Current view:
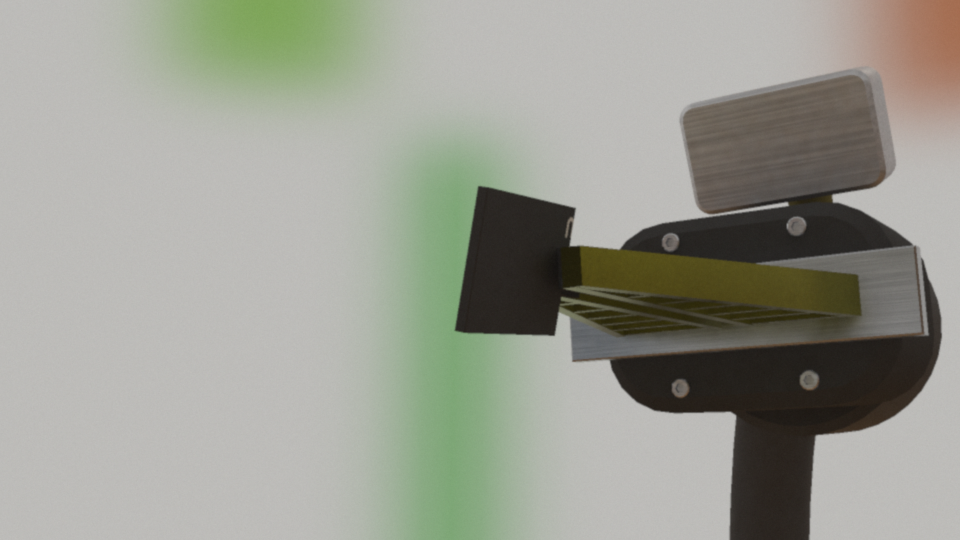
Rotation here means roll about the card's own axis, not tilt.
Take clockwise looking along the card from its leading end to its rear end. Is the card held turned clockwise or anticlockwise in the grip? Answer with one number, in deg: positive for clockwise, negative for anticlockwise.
15

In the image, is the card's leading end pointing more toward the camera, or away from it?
toward
